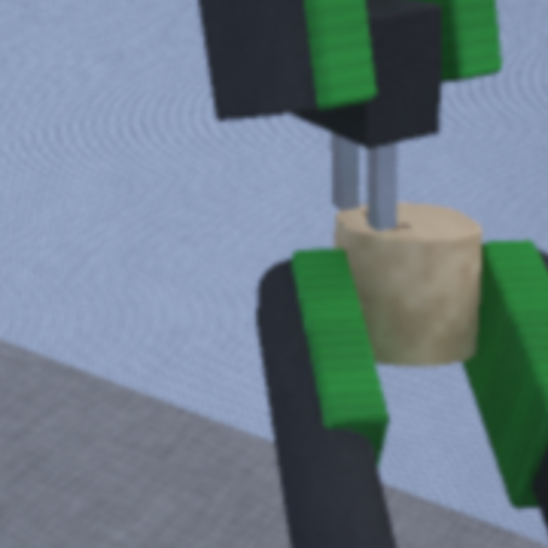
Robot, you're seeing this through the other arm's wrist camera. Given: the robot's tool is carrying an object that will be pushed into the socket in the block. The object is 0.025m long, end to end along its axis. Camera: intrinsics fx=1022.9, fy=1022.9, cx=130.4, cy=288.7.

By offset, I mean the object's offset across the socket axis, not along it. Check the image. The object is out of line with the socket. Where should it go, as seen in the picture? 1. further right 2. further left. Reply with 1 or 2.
1
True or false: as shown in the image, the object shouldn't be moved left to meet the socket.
True
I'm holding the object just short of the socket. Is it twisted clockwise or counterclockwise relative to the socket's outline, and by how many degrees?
Counterclockwise, 18 degrees.
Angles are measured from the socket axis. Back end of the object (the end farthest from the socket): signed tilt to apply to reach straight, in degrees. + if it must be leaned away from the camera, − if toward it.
9°
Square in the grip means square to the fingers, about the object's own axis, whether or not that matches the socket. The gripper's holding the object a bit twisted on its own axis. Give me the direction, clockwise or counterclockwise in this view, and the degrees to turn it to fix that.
Counterclockwise, 12°
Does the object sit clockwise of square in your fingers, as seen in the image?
Yes
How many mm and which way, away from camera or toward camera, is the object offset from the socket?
11.0 mm toward the camera.
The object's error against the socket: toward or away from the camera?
Toward
